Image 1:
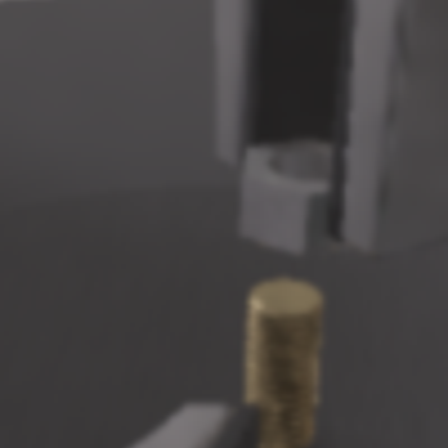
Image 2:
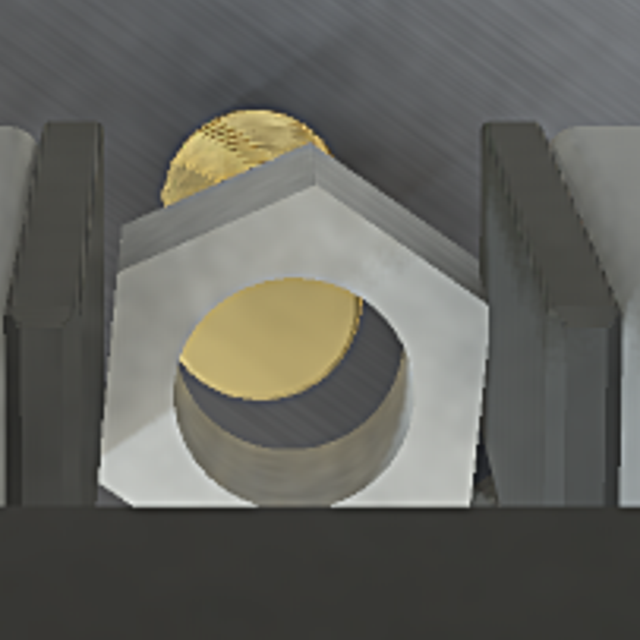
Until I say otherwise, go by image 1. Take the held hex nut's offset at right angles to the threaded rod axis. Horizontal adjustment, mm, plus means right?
-1 mm
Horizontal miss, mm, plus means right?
1 mm
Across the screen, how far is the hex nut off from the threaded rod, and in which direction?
1 mm to the right
